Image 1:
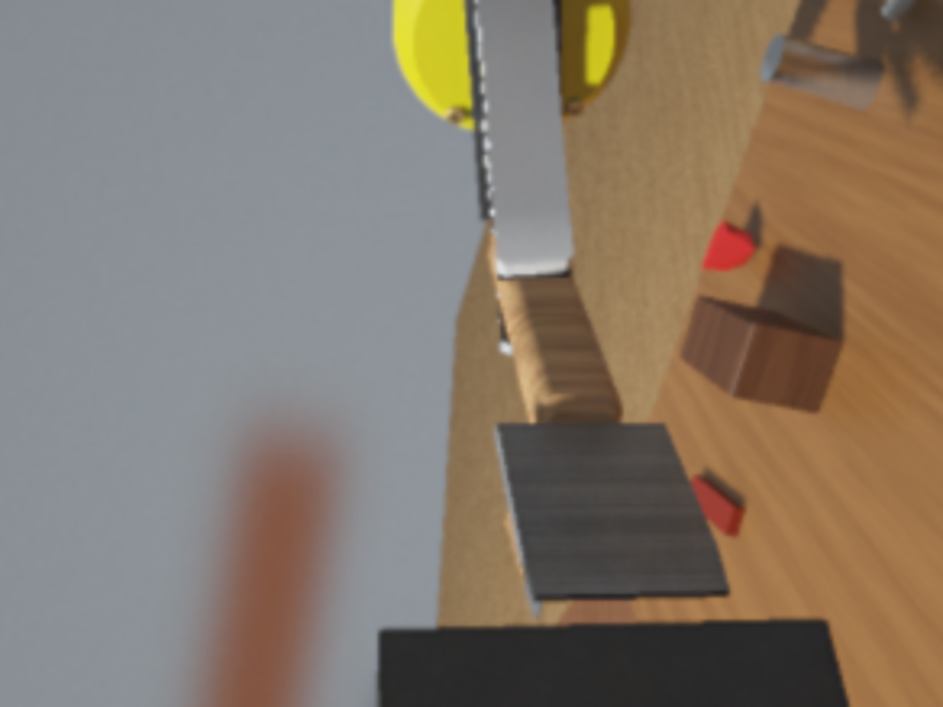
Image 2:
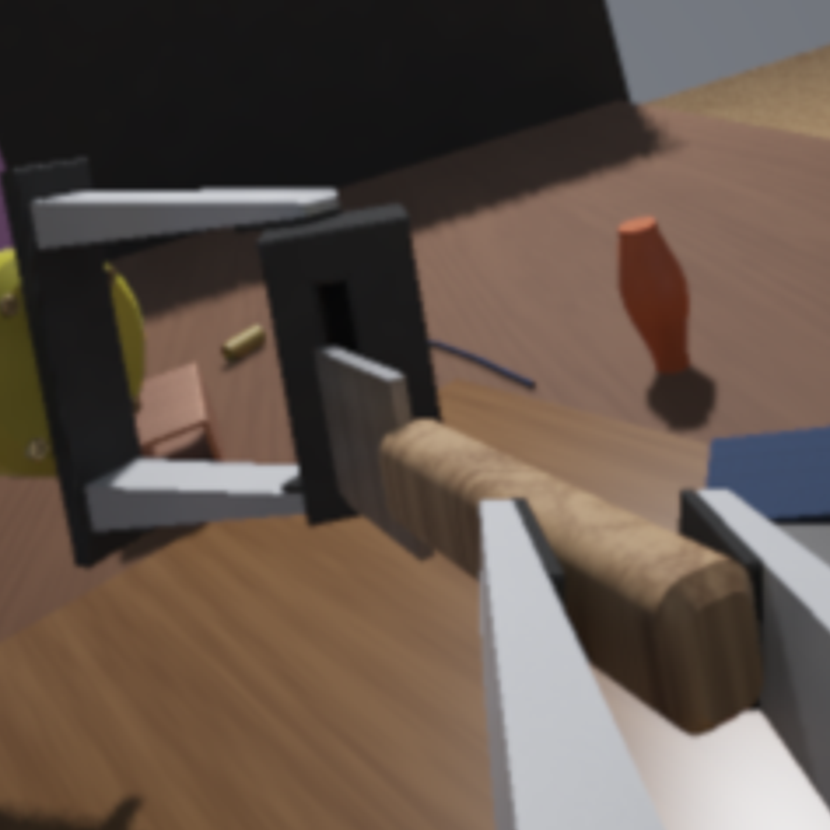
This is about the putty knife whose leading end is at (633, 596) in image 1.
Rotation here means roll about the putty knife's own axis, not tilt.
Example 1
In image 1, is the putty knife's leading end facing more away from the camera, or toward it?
Toward
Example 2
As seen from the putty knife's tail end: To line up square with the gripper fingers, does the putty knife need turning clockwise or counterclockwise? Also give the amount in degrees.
Clockwise, 10°
